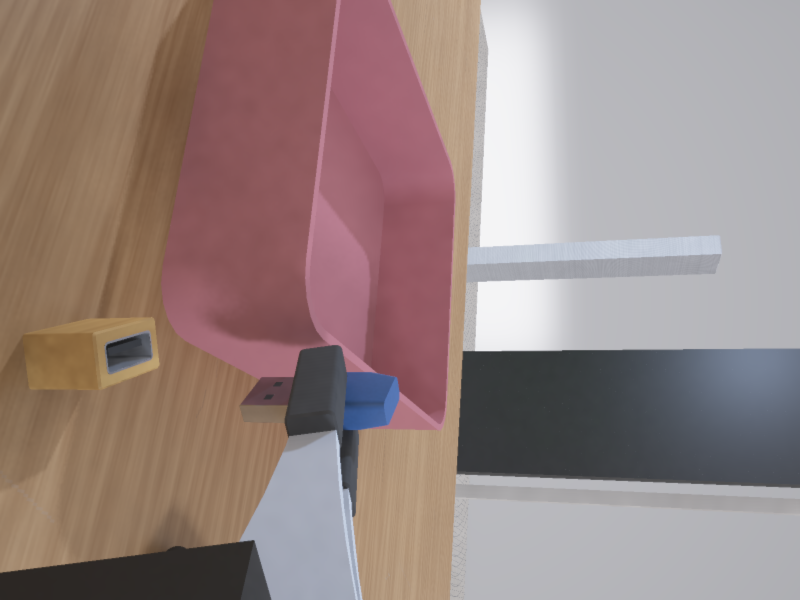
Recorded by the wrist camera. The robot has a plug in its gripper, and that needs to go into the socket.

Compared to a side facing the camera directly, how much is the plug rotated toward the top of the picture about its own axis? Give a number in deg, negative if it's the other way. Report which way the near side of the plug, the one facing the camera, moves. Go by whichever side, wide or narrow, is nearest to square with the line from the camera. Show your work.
Across its tip, its midline runs from [250, 390] to [254, 407]
Square to the camera, that would run from [252, 388] to [251, 409]
So it's rolled about 33° toward the bottom of the picture
Answer: -33
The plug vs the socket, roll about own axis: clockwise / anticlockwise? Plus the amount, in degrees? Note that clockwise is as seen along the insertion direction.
17 degrees anticlockwise
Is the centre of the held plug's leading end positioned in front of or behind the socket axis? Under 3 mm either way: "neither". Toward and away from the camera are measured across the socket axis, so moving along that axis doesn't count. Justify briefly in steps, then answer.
Tip at [252, 398], socket at [129, 351]
Gap along the axis ≈ 8.2 mm
Pushed straight in, it lands at [219, 398]
Its miss has a component of 90.6 px away from the viewer
Scale that way ≈ 2.78 px/mm
Offset = 90.6 / 2.78 = 32.6 mm
Answer: behind
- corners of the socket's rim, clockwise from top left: [105, 344], [149, 331], [151, 357], [108, 373]
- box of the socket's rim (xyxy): [105, 331, 151, 373]
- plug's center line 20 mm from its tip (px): [335, 399]
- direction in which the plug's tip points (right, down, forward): [-0.96, 0.03, 0.27]
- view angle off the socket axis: 53 degrees
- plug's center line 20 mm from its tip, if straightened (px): [335, 399]
